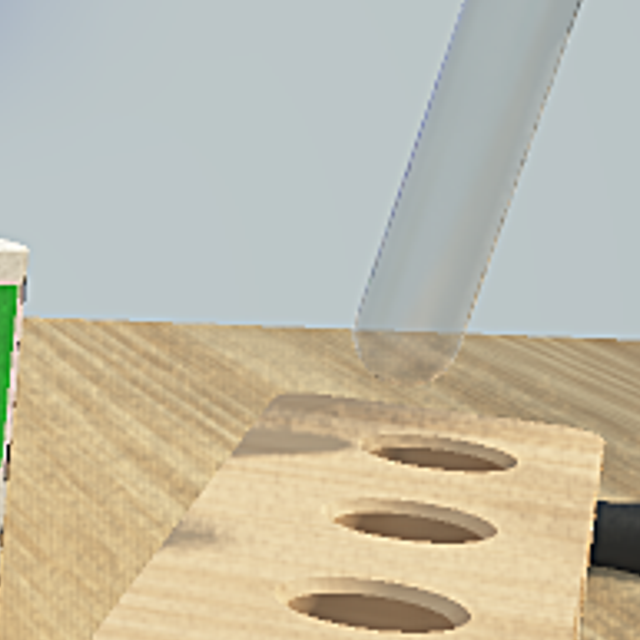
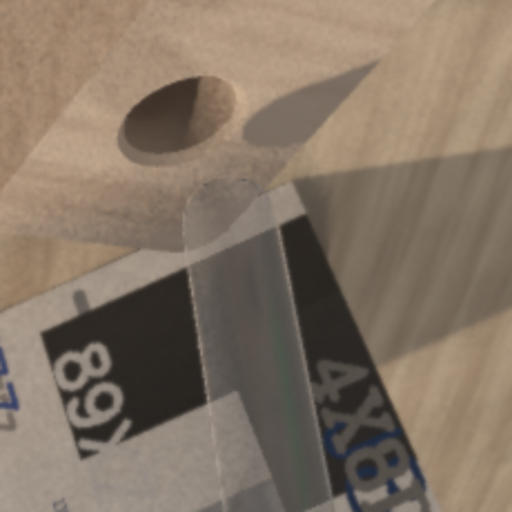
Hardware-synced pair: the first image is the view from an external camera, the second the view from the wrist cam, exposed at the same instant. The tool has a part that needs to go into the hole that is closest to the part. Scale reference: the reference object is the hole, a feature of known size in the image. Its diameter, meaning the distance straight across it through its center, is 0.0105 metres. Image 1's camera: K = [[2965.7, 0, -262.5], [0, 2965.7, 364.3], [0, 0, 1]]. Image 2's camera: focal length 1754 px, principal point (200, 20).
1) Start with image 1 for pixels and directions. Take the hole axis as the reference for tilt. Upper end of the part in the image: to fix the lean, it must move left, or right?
left
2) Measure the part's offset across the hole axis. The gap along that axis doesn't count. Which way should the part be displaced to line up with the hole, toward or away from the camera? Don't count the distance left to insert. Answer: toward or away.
toward
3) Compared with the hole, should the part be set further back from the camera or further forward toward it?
Further forward
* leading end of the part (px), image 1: (390, 382)
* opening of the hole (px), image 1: (437, 452)
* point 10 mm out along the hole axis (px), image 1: (453, 327)
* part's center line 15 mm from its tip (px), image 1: (452, 201)
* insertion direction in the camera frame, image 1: [-0.07, 0.98, 0.20]
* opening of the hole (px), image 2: (183, 122)
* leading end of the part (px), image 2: (223, 187)
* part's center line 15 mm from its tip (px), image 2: (247, 328)
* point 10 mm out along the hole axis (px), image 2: (221, 212)
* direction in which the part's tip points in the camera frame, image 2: [-0.13, -0.71, 0.69]
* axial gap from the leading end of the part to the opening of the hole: 4.6 mm
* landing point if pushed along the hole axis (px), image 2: (206, 147)
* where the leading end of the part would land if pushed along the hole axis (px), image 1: (383, 438)
